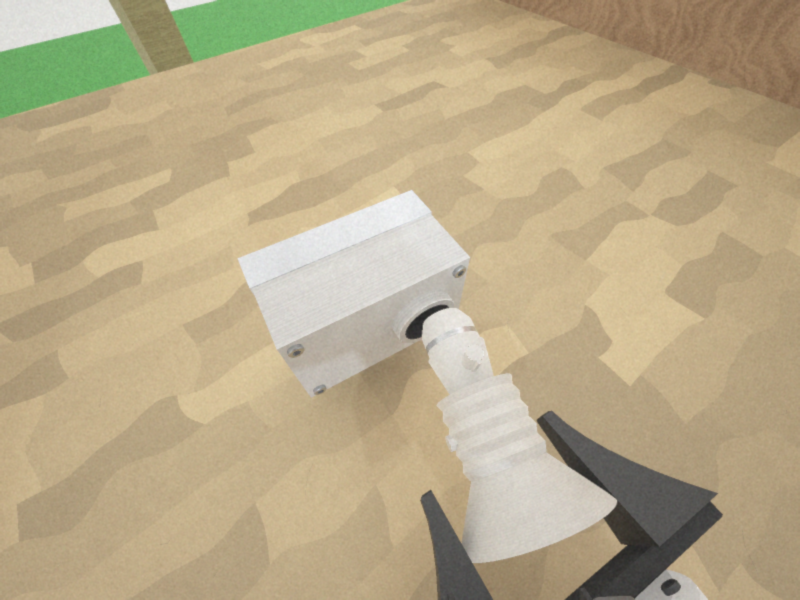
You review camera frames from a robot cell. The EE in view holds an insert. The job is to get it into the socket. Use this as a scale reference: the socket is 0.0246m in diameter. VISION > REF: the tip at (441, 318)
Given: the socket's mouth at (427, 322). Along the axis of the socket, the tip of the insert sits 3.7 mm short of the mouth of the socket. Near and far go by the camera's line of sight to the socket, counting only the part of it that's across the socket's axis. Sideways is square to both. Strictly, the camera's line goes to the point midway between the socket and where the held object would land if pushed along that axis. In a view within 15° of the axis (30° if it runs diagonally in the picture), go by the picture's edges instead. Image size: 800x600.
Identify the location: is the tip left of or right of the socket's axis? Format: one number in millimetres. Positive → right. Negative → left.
+6.2
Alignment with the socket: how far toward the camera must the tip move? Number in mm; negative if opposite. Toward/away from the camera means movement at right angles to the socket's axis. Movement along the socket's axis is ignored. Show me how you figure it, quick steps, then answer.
Tip at (441, 318), socket at (427, 322)
Gap along the axis ≈ 3.7 mm
Pushed straight in, it lands at (436, 312)
Its miss has a component of 2.8 px toward the camera
Scale that way ≈ 0.88 px/mm
Offset = 2.8 / 0.88 = 3.2 mm
Answer: -3.2
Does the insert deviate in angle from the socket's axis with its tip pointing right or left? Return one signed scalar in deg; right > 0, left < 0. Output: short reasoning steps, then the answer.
Tip at (441, 318)
50 mm back along its center line: (490, 427)
If it were straight, that would be at (513, 414)
The difference has a component of 26.1 px left
At about 2.58 px/mm, that's 26.1 / 2.58 = 10.1 mm
Its tail end leans asin(10.1 / 50) = 12° that way, so its tip points right
Answer: +12
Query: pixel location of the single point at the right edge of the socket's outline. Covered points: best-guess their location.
(449, 307)
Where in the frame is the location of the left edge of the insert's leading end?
(423, 326)
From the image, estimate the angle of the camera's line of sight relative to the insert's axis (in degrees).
69°
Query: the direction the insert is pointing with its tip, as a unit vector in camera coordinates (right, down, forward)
[-0.33, -0.83, 0.45]
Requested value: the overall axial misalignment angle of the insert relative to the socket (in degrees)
12°
